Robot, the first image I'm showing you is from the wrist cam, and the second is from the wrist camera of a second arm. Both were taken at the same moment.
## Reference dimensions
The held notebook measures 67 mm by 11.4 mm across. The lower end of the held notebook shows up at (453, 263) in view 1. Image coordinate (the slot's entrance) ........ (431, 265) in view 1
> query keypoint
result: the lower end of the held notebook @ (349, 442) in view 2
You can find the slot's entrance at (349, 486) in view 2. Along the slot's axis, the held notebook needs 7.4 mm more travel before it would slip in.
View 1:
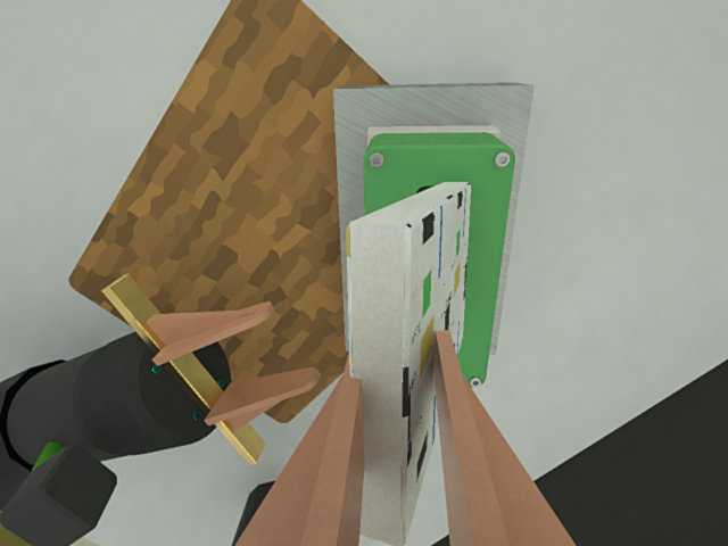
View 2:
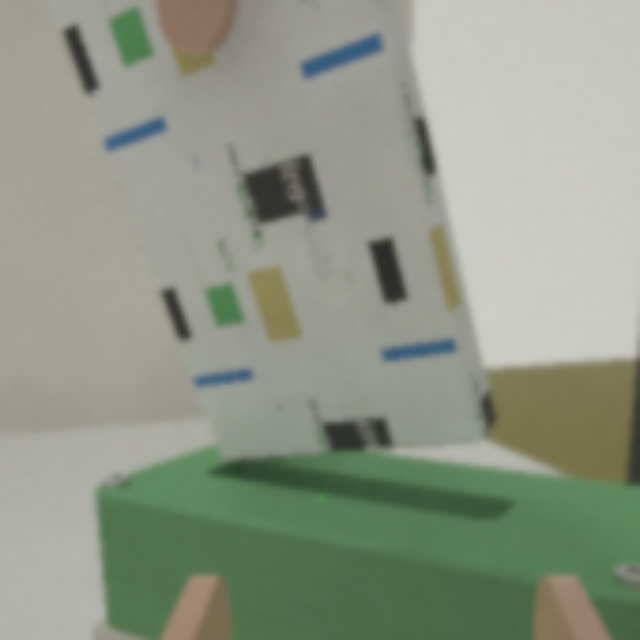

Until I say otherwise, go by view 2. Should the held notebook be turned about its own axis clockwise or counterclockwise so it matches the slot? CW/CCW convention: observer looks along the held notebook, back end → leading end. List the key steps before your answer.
Across its leading end, its midline runs from (234, 451) to (489, 431)
Matched to the slot, that would run from (236, 449) to (488, 433)
So it's rolled about 2° counterclockwise
Final answer: Clockwise

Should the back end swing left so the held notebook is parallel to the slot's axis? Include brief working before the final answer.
Leading end at (349, 442)
50 mm back along its center line: (282, 224)
If it were straight, that would be at (348, 211)
The difference has a component of 65.8 px left
At about 4.82 px/mm, that's 65.8 / 4.82 = 13.7 mm
Its back end leans asin(13.7 / 50) = 16° that way, so its leading end points right
Final answer: No

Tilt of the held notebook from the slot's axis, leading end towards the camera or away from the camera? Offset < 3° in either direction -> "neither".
Away

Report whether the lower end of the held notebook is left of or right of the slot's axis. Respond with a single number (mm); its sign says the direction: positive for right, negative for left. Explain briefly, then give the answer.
Leading end at (349, 442), slot at (349, 486)
Gap along the axis ≈ 7.4 mm
Pushed straight in, it lands at (349, 474)
Its miss has a component of 0.5 px right
Scale that way ≈ 4.48 px/mm
Offset = 0.5 / 4.48 = 0.1 mm
Final answer: 0.1

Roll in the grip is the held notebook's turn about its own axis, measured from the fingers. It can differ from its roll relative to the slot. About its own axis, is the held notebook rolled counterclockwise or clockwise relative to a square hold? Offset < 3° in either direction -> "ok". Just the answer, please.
ok

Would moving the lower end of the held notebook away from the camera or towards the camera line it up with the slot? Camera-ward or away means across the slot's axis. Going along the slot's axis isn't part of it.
Towards

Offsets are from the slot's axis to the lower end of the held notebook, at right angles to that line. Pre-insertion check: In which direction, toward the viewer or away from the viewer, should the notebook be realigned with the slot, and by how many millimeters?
Toward the viewer, 9.5 mm

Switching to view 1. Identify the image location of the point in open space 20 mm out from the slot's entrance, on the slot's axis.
(434, 287)

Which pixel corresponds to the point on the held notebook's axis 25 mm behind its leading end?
(444, 280)

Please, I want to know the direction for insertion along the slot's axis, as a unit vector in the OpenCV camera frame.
[0.07, -0.44, 0.90]

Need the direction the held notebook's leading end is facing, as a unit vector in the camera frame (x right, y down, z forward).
[0.32, -0.26, 0.91]

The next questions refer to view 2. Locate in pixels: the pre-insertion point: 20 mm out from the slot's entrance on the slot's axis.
(348, 395)

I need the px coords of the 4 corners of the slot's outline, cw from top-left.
(199, 473), (238, 458), (520, 500), (494, 522)

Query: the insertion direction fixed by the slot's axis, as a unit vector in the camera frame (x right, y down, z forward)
[0.02, 0.96, 0.27]

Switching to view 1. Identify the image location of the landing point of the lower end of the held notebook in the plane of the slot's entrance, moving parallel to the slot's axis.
(451, 256)
